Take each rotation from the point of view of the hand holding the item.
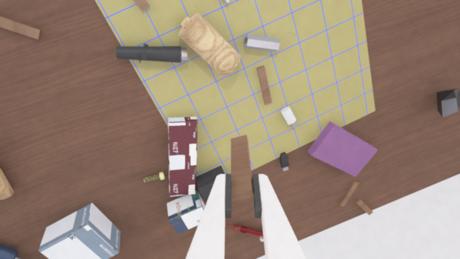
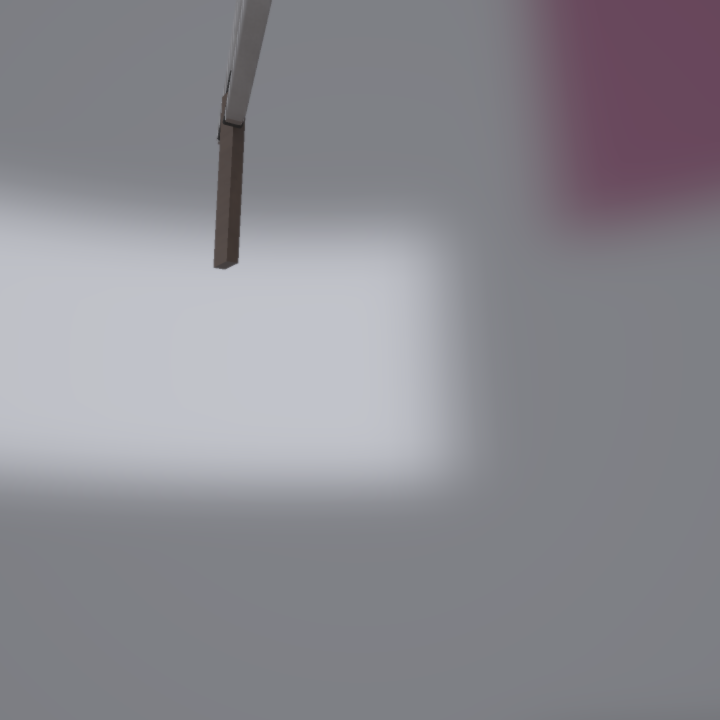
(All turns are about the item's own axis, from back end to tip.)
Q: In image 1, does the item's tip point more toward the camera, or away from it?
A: Away

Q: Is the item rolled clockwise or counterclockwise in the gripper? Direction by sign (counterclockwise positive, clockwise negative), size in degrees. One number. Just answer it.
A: 16
